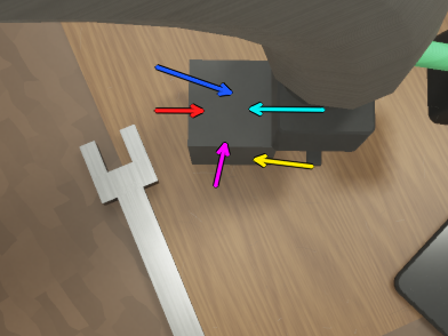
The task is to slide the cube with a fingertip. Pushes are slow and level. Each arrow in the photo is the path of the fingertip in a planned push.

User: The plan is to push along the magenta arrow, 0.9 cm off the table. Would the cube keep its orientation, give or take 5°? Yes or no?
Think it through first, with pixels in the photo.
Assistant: The push goes from (215, 185) to (225, 144).
In the photo, it goes mostly up.
The center of mass is at (232, 115). Projected to the push's height, it's at (231, 123).
The push's line passes through the center of mass.
Pushing up, through the center of mass, slides it with almost no turn.
Answer: Yes
